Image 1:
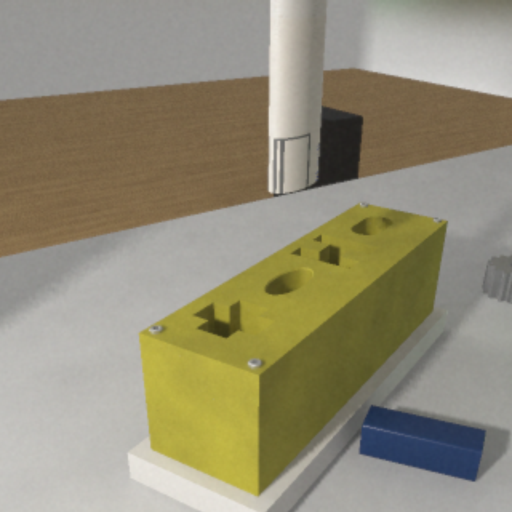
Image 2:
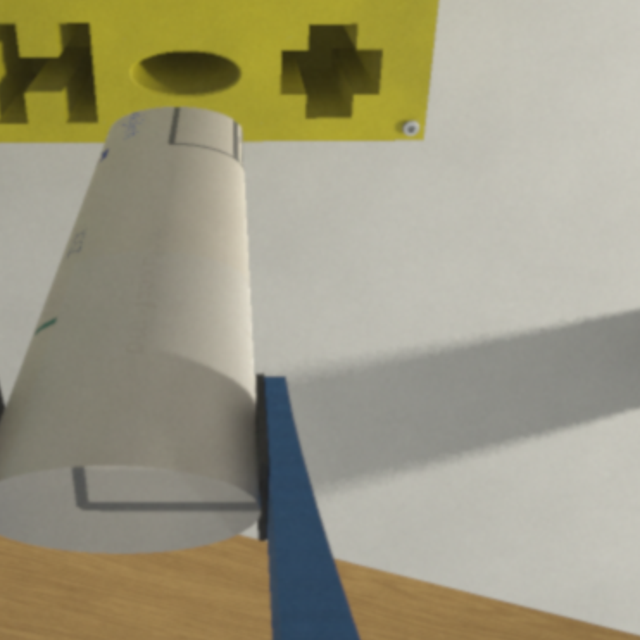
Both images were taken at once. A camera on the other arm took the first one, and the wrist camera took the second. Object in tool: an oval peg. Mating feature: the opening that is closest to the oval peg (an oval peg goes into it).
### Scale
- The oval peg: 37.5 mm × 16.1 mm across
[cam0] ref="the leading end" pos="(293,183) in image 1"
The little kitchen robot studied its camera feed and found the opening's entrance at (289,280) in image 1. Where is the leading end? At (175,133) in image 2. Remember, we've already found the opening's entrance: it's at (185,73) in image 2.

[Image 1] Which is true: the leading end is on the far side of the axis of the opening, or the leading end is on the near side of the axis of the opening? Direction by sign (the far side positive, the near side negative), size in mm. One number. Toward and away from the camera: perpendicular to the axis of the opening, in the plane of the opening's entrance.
0.0
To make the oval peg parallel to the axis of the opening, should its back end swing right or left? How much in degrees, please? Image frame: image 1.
0°
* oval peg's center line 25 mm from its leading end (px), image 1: (295,128)
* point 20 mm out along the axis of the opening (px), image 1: (291,243)
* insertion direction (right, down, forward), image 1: [-0.03, 0.84, 0.55]
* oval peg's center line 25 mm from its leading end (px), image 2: (168,175)
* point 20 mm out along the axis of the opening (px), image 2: (182,94)
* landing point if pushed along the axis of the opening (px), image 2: (185,73)
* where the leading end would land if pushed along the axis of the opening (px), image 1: (290,280)
